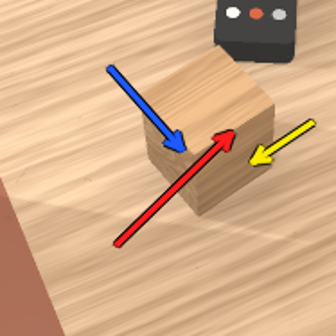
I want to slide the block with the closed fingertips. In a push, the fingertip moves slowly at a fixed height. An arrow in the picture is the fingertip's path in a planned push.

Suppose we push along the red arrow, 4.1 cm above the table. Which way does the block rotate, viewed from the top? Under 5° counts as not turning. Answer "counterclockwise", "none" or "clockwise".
counterclockwise
